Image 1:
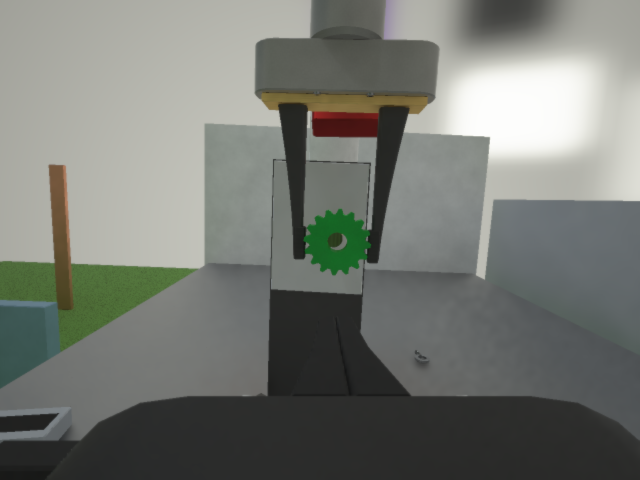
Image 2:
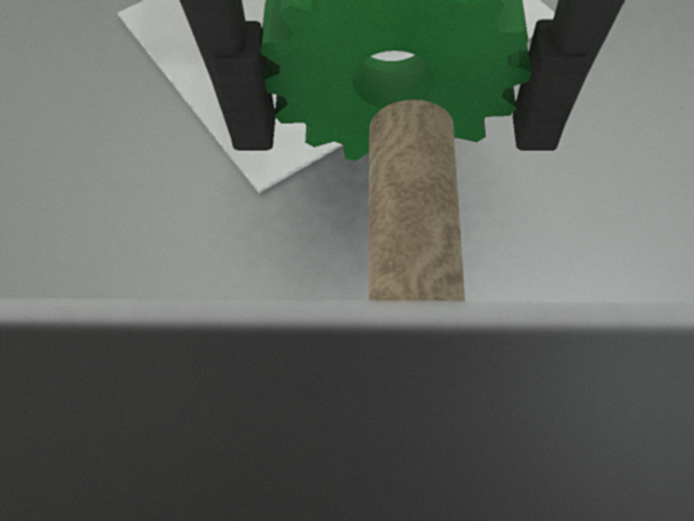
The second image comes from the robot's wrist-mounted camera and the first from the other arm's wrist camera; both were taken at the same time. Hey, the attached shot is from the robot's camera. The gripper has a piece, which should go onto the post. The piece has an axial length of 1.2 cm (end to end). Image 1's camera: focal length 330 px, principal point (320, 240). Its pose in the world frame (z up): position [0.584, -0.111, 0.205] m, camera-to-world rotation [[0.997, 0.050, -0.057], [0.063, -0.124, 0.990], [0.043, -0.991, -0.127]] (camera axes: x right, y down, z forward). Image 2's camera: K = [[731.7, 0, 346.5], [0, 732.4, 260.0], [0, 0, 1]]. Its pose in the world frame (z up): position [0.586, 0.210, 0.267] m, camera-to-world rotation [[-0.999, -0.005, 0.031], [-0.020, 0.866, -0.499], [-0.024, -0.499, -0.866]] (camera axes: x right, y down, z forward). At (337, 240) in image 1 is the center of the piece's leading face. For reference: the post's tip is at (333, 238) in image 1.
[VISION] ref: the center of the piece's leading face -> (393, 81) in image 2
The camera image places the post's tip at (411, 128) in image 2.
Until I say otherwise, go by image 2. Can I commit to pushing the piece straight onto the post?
No. Move the piece 3 mm to the right. Then slide it straight on.
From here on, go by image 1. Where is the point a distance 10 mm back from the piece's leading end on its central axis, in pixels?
(337, 242)
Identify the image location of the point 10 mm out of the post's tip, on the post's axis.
(333, 240)
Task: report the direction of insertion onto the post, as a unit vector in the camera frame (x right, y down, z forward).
[0.06, -0.12, 0.99]
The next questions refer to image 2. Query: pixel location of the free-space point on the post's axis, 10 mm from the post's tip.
(409, 82)
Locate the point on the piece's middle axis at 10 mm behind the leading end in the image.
(392, 39)
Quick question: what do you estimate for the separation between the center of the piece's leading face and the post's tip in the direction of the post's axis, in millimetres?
10 mm
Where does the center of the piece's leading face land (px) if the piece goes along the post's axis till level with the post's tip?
(393, 129)
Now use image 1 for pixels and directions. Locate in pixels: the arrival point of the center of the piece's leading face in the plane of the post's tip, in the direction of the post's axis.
(337, 238)
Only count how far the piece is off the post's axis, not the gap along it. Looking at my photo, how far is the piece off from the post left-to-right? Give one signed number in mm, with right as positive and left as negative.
+3 mm
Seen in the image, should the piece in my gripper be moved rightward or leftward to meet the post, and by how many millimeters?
Leftward, 3 mm
